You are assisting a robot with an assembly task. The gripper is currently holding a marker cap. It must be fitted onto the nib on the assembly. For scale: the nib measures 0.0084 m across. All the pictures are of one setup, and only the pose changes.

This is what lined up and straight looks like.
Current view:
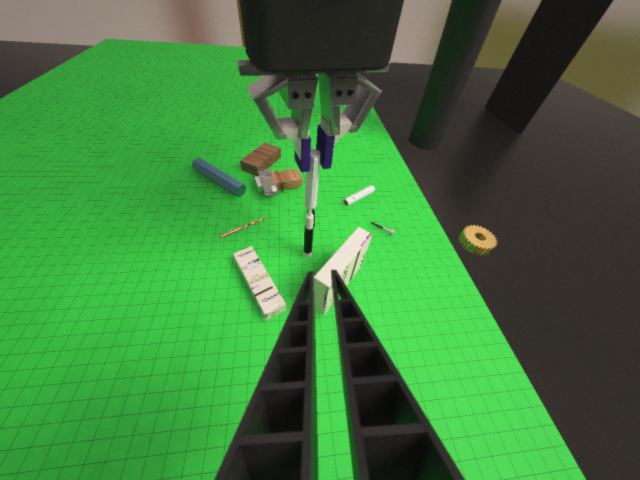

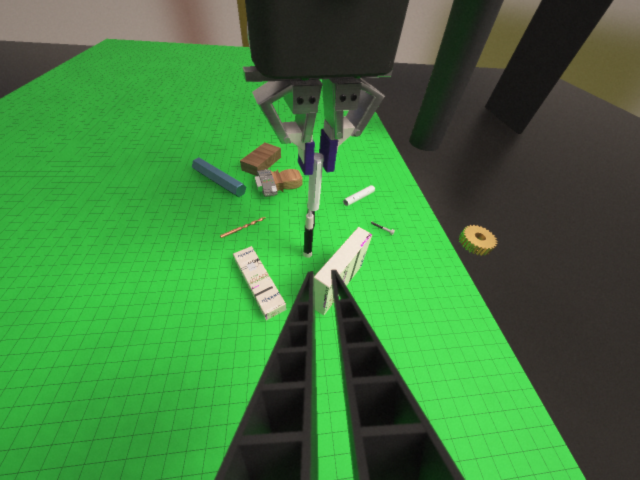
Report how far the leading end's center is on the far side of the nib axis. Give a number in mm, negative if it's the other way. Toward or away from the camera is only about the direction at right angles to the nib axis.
0.2

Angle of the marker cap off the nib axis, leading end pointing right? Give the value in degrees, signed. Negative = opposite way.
0
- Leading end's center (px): (313, 207)
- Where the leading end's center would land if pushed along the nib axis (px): (313, 208)
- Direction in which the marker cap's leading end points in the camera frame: [-0.07, 0.65, 0.75]

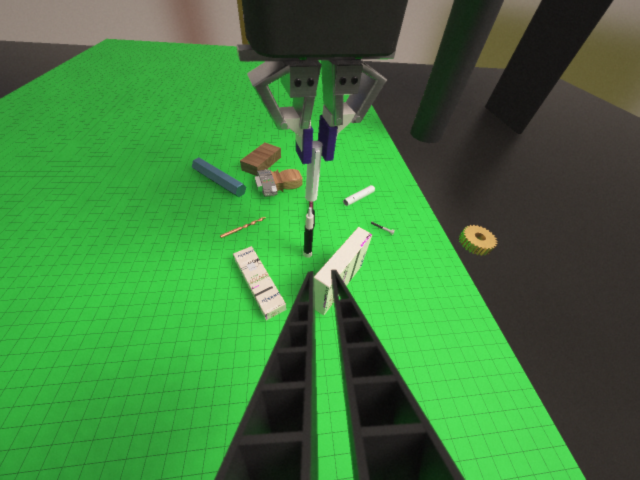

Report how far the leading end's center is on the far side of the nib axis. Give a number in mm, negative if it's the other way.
1.8

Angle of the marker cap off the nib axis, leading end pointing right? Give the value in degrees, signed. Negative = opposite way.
-1
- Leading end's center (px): (311, 197)
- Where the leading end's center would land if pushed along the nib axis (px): (310, 207)
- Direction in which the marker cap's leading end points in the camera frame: [-0.09, 0.62, 0.78]

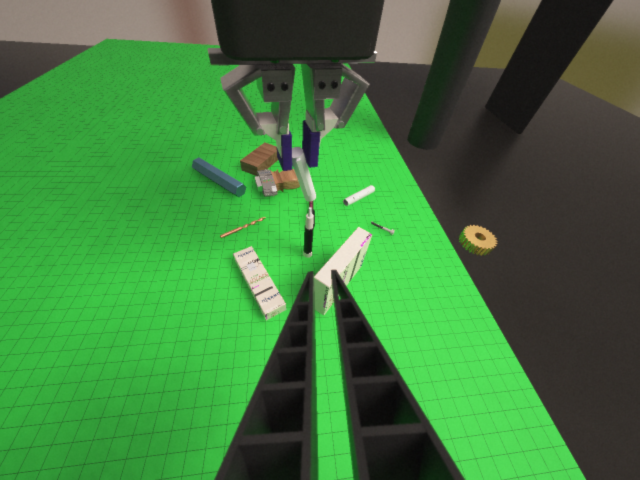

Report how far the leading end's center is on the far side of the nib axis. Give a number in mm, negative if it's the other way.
1.2

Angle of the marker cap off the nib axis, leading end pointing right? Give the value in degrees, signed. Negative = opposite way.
13
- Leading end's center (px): (310, 196)
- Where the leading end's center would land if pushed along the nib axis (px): (309, 207)
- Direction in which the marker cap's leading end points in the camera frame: [0.17, 0.46, 0.87]

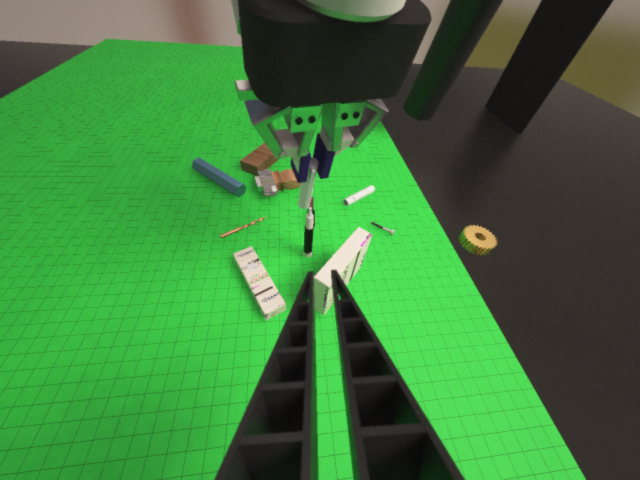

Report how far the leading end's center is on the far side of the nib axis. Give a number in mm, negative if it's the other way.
-0.6

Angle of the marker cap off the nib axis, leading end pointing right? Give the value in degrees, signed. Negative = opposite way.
-5
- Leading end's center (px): (303, 204)
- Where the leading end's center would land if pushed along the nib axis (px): (303, 208)
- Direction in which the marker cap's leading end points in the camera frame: [-0.16, 0.47, 0.87]
